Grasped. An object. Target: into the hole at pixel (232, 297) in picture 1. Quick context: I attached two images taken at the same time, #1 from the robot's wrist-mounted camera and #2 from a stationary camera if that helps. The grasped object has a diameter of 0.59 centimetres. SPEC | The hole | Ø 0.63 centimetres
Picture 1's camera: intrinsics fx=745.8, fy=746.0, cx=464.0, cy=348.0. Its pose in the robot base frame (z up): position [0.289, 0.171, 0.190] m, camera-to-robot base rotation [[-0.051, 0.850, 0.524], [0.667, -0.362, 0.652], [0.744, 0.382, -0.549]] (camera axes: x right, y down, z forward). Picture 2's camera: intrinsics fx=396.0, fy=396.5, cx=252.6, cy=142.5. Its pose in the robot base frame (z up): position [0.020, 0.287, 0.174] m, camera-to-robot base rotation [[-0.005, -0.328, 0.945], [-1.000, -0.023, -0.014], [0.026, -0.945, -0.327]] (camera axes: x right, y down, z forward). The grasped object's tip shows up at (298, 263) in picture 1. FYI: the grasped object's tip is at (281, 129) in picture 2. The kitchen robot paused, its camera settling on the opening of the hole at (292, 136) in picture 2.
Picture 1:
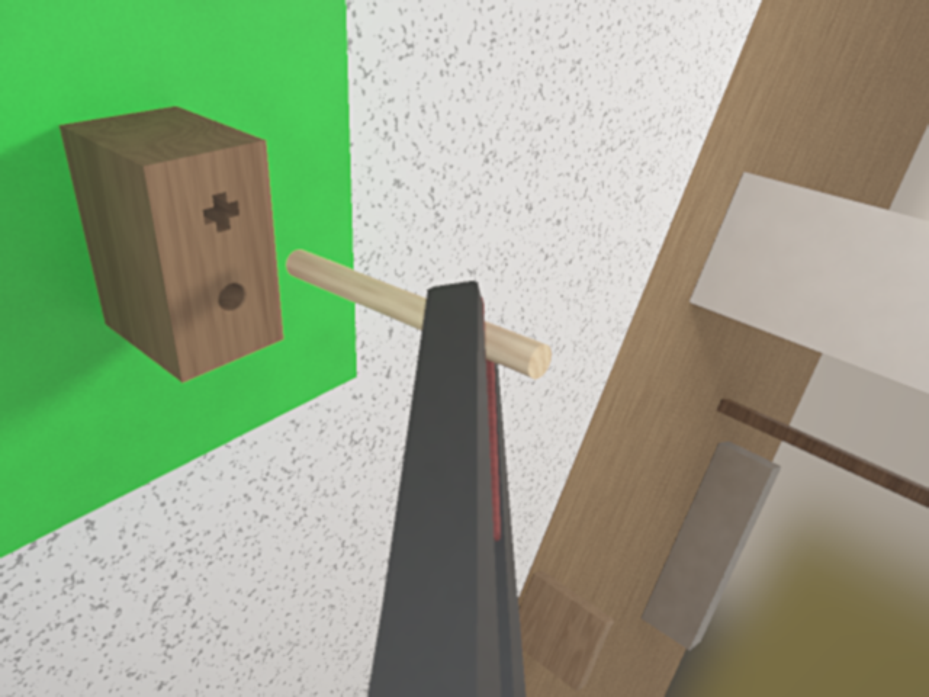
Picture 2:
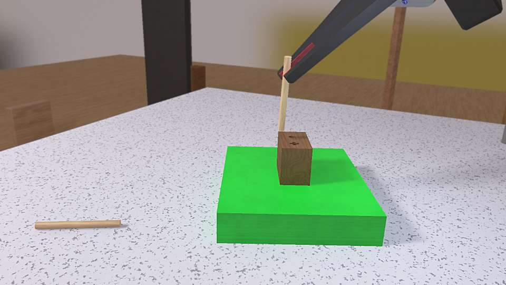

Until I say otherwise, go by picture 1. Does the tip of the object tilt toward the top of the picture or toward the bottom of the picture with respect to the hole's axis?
down
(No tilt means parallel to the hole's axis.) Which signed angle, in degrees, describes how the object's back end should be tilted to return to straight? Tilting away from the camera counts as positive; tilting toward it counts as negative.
+5°
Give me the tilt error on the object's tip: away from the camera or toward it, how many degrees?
Away from the camera, 5°
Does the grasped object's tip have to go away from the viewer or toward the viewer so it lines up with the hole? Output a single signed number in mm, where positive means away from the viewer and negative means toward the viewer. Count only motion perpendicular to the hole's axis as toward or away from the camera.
-3.2
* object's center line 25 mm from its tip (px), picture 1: (374, 294)
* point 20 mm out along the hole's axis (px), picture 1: (289, 332)
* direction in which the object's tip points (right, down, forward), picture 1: [-0.72, -0.31, 0.62]
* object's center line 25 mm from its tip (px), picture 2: (283, 103)
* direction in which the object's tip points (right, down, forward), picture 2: [-0.06, 0.91, 0.42]
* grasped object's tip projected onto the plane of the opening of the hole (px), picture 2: (280, 139)
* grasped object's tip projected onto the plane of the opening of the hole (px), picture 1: (273, 250)
